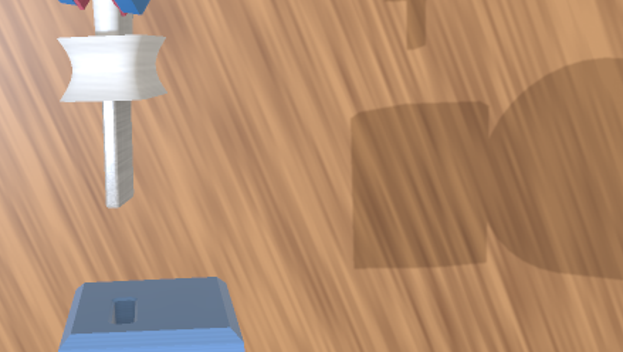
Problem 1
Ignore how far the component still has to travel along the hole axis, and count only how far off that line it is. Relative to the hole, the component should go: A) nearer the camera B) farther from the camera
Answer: B
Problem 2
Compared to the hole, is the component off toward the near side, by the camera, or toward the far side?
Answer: Toward the near side, 2.6 mm.
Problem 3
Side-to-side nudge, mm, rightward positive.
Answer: -0.7 mm
